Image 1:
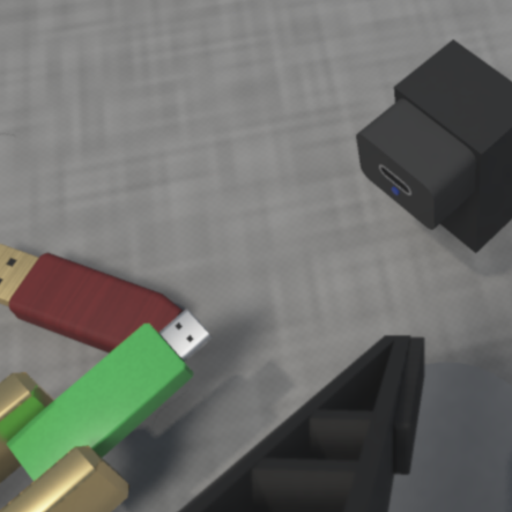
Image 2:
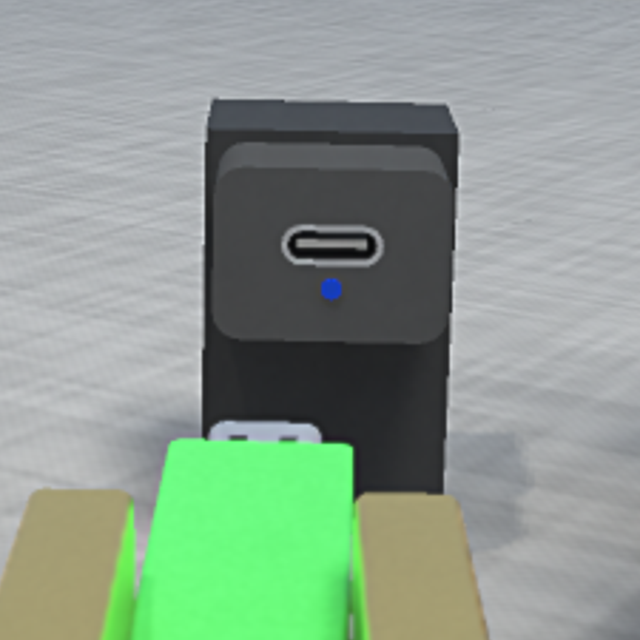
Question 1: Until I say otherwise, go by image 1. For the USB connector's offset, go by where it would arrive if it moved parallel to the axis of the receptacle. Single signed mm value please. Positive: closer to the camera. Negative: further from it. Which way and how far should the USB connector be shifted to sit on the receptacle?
5.7

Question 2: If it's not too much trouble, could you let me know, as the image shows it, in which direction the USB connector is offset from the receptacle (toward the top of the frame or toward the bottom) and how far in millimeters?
Toward the top of the frame, 3.6 mm

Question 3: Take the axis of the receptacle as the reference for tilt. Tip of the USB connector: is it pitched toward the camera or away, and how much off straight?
Toward, 6°

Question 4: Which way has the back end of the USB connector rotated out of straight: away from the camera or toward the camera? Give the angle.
Away from the camera, 6°
